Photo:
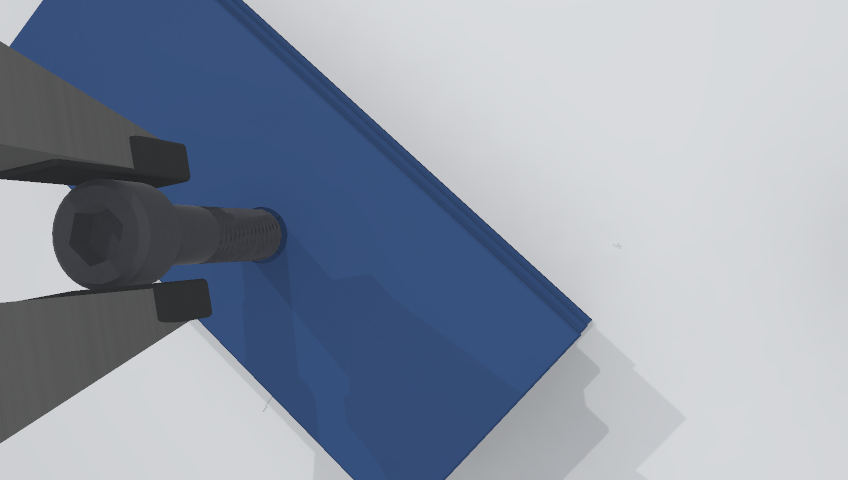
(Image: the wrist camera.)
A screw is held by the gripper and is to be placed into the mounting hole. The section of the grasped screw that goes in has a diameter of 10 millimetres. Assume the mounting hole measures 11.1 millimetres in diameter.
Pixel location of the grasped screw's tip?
(259, 235)

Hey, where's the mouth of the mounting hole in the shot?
(261, 235)

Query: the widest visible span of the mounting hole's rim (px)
56

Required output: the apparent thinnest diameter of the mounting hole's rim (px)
52

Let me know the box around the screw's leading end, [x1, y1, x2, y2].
[236, 210, 281, 259]

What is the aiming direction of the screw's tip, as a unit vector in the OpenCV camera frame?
[0.25, 0.00, 0.97]

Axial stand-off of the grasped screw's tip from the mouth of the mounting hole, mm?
1 mm

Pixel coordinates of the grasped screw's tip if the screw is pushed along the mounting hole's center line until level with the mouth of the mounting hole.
(262, 235)

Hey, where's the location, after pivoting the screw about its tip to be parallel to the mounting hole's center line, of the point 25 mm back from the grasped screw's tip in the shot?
(193, 234)

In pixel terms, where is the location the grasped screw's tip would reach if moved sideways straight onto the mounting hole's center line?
(258, 235)

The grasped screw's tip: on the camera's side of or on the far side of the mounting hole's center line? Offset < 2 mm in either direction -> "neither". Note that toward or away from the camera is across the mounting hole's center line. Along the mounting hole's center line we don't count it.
neither
